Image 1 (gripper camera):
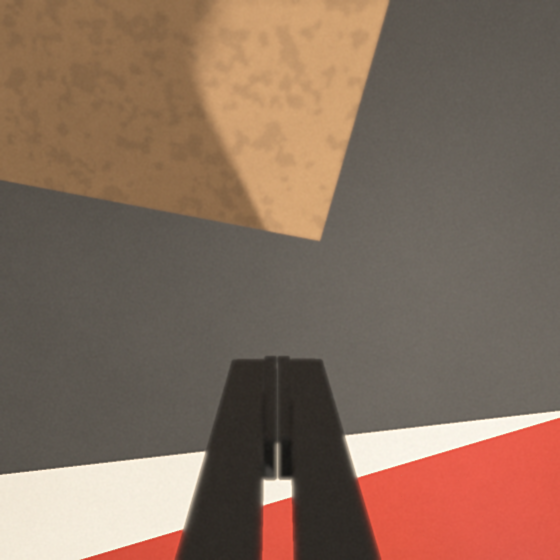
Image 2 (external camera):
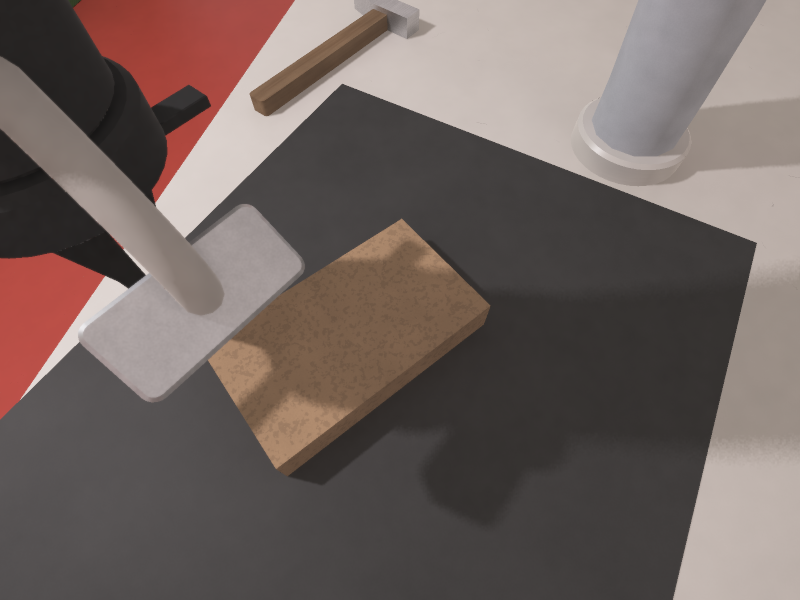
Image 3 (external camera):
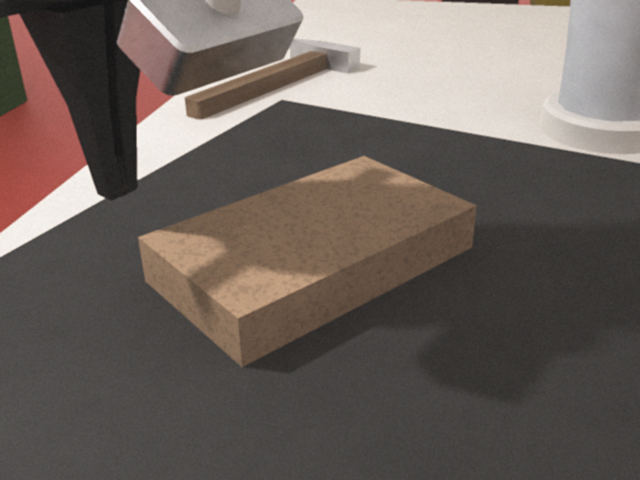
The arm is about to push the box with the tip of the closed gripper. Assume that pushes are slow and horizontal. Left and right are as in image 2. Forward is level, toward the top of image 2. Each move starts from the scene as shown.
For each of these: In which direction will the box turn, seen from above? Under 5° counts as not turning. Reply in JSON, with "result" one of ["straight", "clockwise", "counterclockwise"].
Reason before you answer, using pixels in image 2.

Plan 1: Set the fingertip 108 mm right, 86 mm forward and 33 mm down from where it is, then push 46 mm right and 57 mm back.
Center of mass: [350, 334]
Path: [369, 222] to [434, 289]
Looking along the push, its line passes 65 mm left of the center of mass.
Pushing on the left turns it clockwise.
Answer: {"result": "clockwise"}

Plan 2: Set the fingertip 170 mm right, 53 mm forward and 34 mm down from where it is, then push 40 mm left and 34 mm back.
Center of mass: [350, 334]
Path: [455, 260] to [398, 303]
Looking along the push, its line passes 1 mm right of the center of mass.
That leaves almost no lever to turn it.
Answer: {"result": "straight"}
